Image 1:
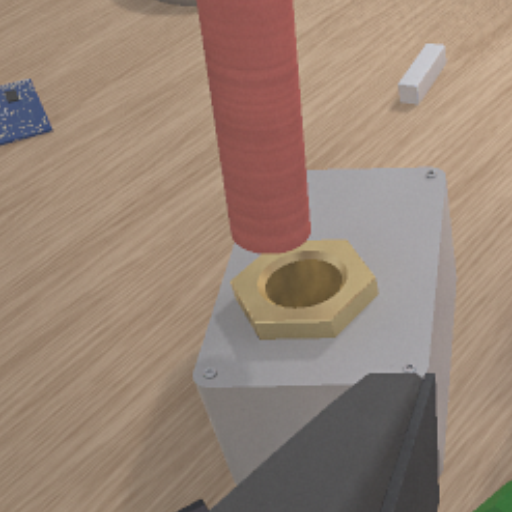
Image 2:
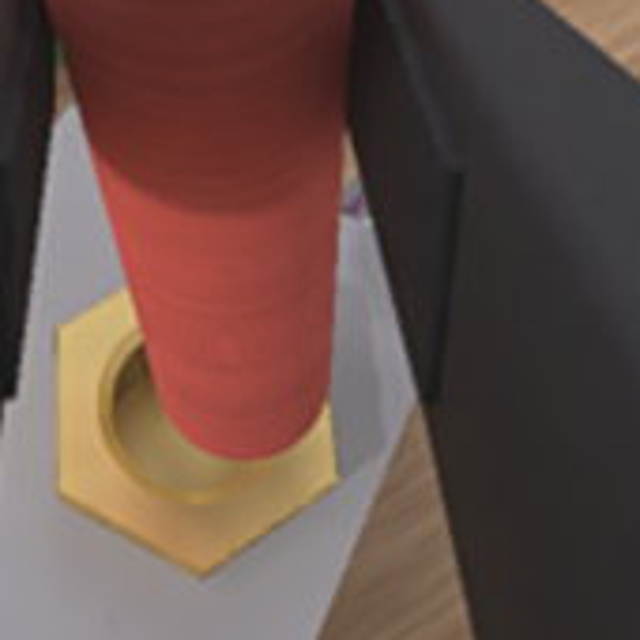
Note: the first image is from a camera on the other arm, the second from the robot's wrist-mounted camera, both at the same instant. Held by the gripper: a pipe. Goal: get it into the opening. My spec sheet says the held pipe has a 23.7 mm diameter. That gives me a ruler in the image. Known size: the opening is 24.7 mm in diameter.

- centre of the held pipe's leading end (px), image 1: (271, 230)
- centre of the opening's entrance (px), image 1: (302, 278)
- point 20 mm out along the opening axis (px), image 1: (289, 228)
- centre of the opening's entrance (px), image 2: (193, 402)
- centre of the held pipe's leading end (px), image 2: (242, 371)
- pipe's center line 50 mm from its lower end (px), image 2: (226, 224)
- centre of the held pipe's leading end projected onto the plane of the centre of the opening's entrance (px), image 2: (231, 409)
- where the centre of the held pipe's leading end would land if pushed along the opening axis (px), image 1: (285, 282)

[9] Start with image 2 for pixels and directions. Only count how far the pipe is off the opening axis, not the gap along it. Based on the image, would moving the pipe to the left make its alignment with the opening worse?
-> No

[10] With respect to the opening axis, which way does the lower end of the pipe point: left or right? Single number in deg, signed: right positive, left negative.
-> 6.8

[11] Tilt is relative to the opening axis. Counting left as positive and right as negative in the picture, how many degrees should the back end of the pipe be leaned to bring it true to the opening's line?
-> -6.8°

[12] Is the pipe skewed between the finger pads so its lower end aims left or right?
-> right

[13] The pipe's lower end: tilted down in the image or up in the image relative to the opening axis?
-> down

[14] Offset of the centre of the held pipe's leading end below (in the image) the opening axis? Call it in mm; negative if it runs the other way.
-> 1.0
